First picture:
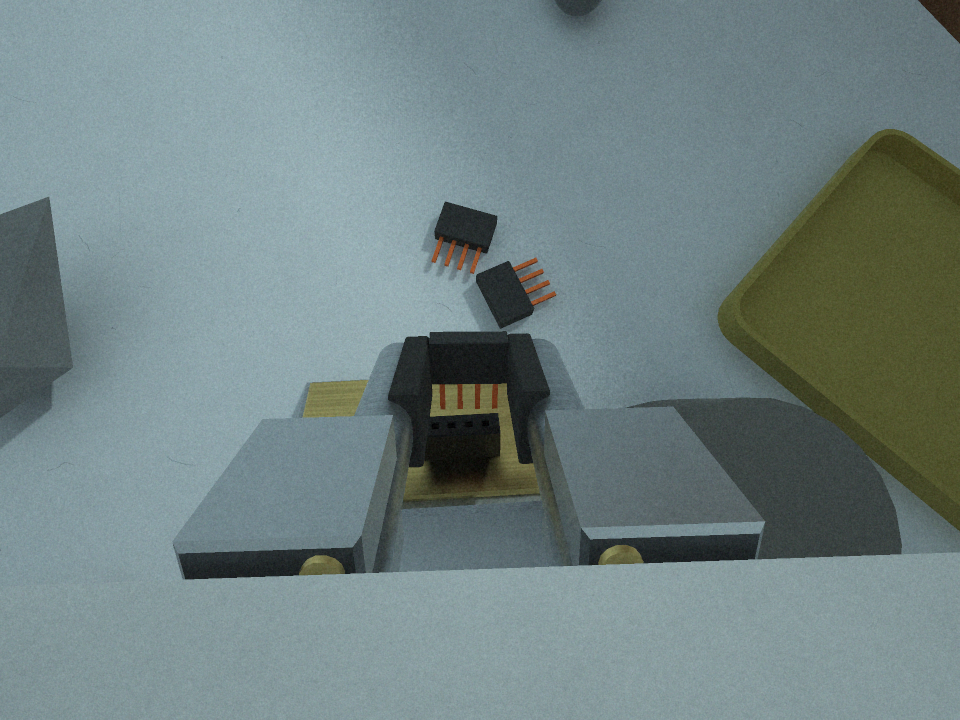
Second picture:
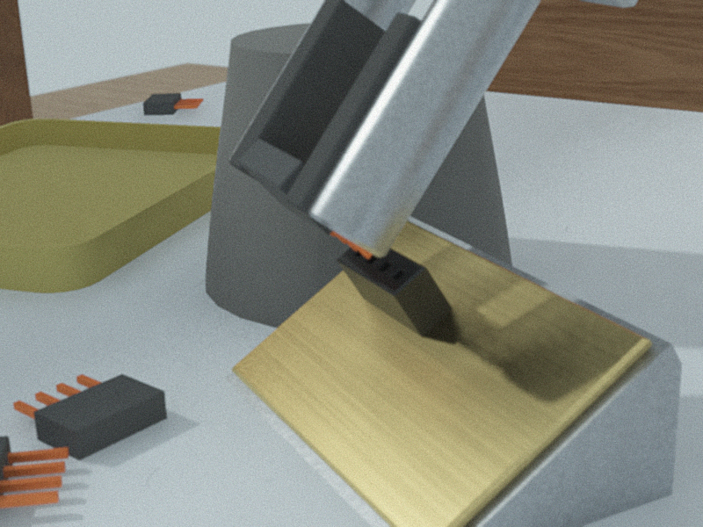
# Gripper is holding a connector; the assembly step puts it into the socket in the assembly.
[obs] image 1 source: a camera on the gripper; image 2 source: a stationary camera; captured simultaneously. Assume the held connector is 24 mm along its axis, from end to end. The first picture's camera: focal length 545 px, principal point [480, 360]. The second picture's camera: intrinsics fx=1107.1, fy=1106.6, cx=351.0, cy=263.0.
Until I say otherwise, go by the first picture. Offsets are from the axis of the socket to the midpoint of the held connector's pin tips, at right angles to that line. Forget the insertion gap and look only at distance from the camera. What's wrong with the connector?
Too far from the camera.

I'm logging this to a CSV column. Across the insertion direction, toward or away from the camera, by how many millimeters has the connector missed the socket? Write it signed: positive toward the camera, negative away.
-2
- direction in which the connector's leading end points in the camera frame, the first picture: [-0.01, 0.83, 0.55]
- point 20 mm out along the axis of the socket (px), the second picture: [326, 185]

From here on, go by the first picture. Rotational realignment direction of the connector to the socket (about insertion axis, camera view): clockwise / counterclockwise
counterclockwise

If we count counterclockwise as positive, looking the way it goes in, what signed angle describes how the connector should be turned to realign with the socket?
2°
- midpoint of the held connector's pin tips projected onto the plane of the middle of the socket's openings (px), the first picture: [469, 419]
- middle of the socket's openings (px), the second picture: [378, 262]
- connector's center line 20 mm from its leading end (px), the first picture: [468, 350]
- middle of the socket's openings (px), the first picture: [460, 424]
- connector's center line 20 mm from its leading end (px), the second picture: [283, 176]

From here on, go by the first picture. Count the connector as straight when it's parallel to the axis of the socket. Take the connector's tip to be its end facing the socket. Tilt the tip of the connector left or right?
Right

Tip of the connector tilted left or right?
Left
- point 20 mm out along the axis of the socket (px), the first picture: [458, 377]
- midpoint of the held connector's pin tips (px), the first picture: [468, 407]
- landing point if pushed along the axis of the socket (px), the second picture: [365, 263]

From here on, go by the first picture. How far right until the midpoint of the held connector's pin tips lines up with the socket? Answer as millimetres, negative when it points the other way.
-3

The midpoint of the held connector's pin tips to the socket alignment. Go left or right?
left
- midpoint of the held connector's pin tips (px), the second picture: [351, 243]

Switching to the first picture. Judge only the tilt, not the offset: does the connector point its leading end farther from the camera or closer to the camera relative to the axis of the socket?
closer

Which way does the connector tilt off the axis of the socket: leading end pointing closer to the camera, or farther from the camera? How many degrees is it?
closer, 10 degrees

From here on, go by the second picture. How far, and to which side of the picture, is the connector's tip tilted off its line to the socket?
10° to the right

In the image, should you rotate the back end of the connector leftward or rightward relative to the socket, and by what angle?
Rightward, 10°
